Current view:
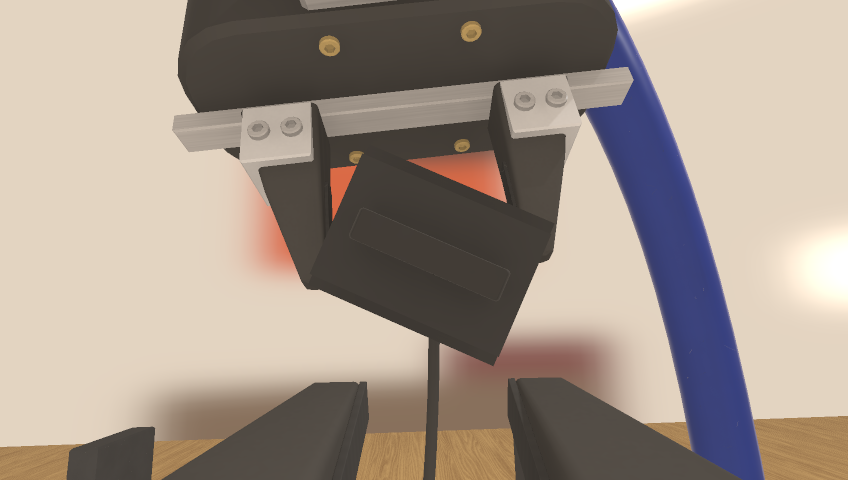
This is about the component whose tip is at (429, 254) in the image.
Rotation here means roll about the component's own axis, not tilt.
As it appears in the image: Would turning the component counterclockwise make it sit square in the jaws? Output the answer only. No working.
Yes
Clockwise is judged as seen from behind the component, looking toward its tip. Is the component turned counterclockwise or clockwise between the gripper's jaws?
Counterclockwise
